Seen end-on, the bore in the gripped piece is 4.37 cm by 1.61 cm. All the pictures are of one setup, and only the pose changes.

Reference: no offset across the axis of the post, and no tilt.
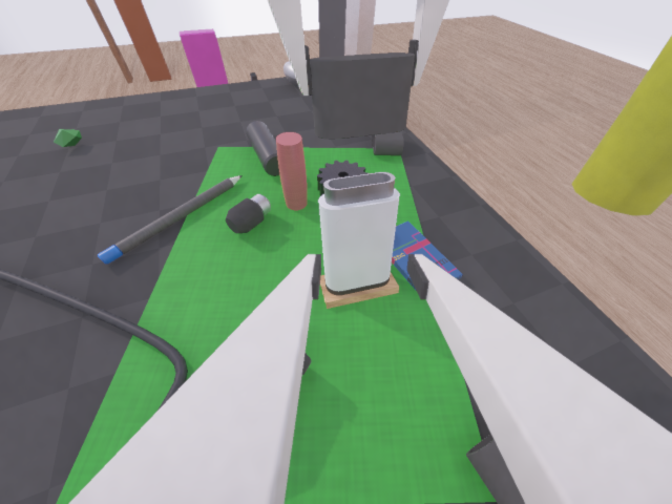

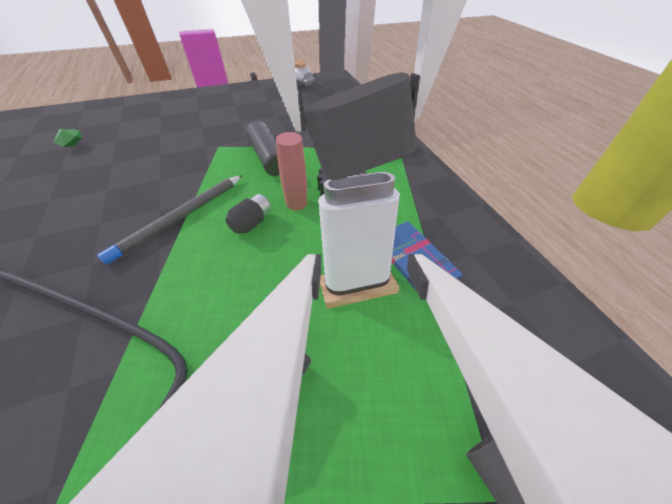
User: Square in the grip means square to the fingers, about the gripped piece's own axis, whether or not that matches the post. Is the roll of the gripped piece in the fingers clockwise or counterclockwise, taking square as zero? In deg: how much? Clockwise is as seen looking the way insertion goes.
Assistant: clockwise, 6°
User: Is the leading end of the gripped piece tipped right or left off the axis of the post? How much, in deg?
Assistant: right, 15°
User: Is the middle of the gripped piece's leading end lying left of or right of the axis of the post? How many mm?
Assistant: right, 4.6 mm
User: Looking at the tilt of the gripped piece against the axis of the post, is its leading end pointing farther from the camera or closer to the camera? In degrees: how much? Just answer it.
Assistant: farther, 4°
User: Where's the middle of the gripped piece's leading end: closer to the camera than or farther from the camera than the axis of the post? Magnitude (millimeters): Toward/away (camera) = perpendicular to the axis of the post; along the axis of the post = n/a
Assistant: closer, 12.7 mm
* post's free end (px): (359, 180)
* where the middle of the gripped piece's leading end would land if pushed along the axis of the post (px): (367, 191)

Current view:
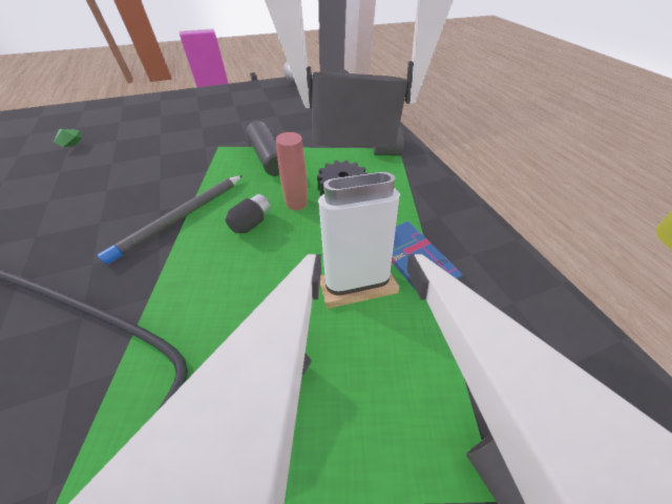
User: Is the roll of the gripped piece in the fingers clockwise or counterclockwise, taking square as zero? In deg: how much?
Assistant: counterclockwise, 11°
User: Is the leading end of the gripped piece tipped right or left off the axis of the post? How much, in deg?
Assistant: left, 6°
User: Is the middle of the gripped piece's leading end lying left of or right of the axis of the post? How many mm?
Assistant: left, 3.4 mm
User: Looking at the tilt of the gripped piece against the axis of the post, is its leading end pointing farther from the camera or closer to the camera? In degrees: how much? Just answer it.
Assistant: closer, 2°
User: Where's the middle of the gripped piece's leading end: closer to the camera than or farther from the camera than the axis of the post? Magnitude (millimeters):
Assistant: farther, 10.2 mm
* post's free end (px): (359, 180)
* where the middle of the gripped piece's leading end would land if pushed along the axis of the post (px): (354, 173)

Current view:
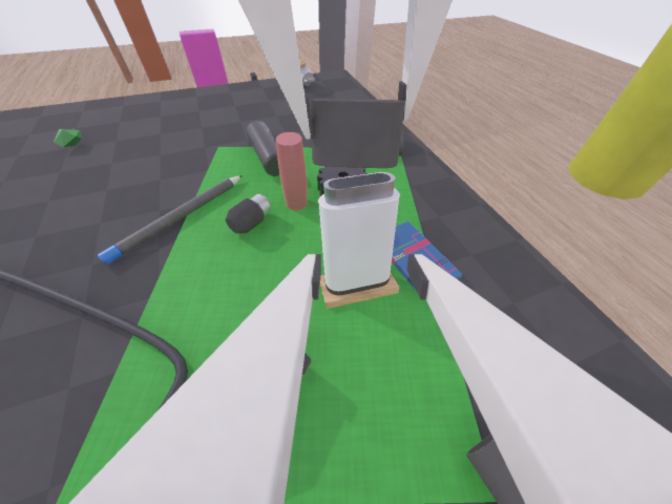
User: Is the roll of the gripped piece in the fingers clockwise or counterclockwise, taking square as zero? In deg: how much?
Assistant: clockwise, 18°
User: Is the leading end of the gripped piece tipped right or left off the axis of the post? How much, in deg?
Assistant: left, 2°
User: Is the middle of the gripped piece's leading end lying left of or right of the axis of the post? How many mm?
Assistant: left, 3.1 mm
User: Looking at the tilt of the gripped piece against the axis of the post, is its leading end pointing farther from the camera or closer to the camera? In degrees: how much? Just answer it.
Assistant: closer, 8°
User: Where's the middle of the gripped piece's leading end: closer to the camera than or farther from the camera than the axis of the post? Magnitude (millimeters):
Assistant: farther, 2.7 mm
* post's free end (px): (359, 180)
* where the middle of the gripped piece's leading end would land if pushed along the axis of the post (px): (354, 178)

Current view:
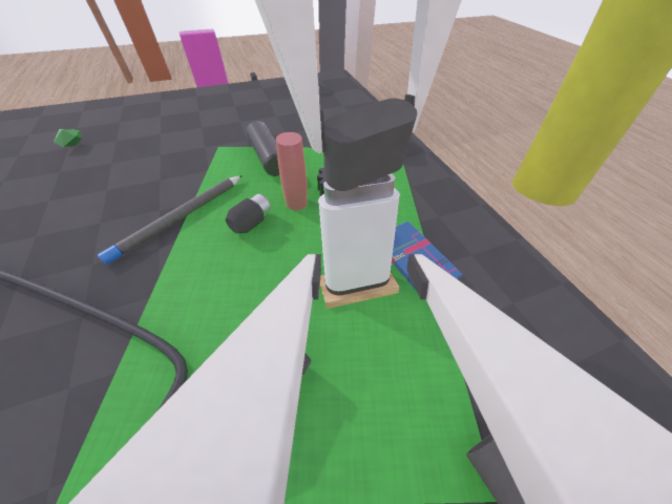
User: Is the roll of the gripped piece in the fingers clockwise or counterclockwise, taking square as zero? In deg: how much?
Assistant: counterclockwise, 1°
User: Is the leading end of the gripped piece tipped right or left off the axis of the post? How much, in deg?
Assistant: left, 4°
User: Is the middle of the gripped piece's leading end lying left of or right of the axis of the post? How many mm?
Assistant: right, 2.5 mm
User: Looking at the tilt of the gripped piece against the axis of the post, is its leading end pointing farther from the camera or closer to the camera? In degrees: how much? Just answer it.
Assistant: farther, 20°
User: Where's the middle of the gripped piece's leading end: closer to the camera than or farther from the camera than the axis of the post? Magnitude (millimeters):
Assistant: farther, 0.7 mm
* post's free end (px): (359, 180)
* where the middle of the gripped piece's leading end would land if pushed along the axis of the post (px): (364, 180)
